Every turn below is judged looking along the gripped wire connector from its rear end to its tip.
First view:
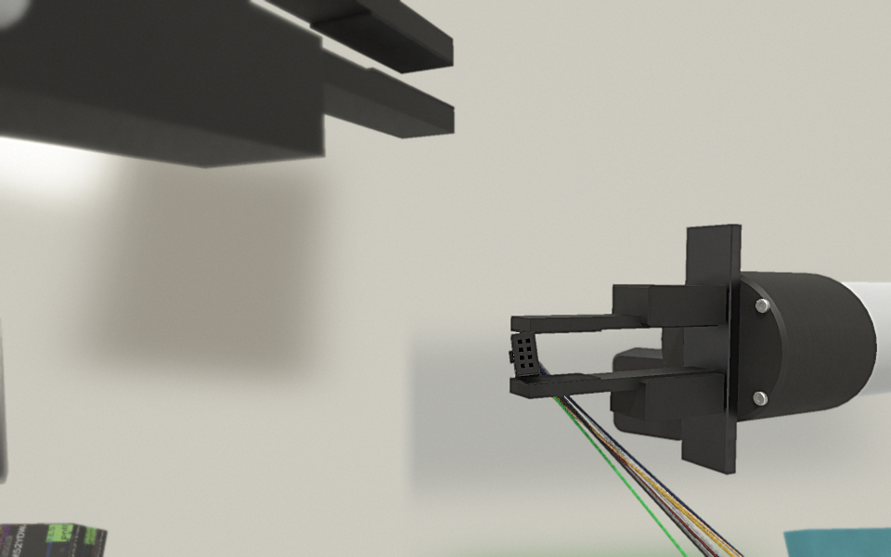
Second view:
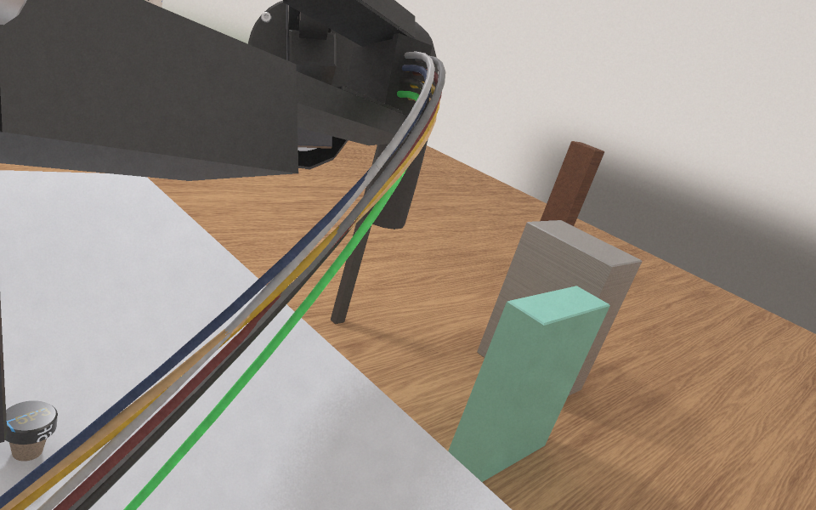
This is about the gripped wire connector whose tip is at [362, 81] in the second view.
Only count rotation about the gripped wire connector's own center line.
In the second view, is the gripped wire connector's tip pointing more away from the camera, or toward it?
away

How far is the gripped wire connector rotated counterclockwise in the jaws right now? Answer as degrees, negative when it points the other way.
-8
